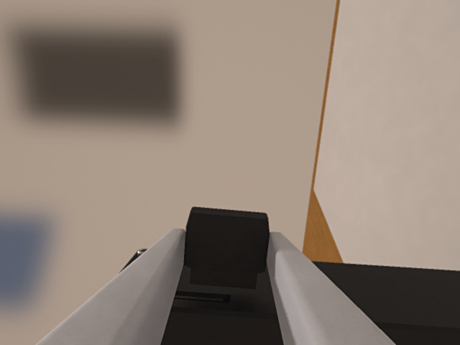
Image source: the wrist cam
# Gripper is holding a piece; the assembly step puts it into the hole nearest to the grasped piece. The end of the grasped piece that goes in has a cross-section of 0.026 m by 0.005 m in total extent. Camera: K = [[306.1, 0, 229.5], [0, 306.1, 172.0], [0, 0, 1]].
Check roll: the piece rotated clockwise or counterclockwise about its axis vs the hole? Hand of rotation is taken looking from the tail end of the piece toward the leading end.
counterclockwise
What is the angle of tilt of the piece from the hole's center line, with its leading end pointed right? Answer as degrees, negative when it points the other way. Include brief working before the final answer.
Leading end at [222, 283]
20 mm back along its center line: [227, 236]
If it were straight, that would be at [224, 236]
The difference has a component of 2.7 px right
At about 2.59 px/mm, that's 2.7 / 2.59 = 1.0 mm
Its tail end leans asin(1.0 / 20) = 3° that way, so its leading end points left
Answer: -3
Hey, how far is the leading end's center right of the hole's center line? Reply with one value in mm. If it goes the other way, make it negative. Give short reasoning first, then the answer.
Leading end at [222, 283], hole at [196, 296]
Gap along the axis ≈ 3.8 mm
Pushed straight in, it lands at [222, 292]
Its miss has a component of 25.7 px right
Scale that way ≈ 2.53 px/mm
Offset = 25.7 / 2.53 = 10.2 mm
Answer: 10.2
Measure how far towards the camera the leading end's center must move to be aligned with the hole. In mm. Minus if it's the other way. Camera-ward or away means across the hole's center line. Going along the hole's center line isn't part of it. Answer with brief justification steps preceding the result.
Leading end at [222, 283], hole at [196, 296]
Gap along the axis ≈ 3.8 mm
Pushed straight in, it lands at [222, 292]
Its miss has a component of 4.2 px away from the camera
Scale that way ≈ 1.48 px/mm
Offset = 4.2 / 1.48 = 2.8 mm
Answer: 2.8
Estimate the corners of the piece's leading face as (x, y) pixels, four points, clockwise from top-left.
[191, 277], [254, 282], [255, 289], [189, 284]
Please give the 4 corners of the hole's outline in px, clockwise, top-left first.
[165, 289], [230, 294], [230, 303], [161, 297]
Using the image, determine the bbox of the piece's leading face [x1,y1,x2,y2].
[189, 277, 255, 289]
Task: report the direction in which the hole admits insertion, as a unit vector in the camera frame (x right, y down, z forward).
[-0.04, 0.98, 0.19]
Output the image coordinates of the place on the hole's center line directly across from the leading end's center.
[196, 287]
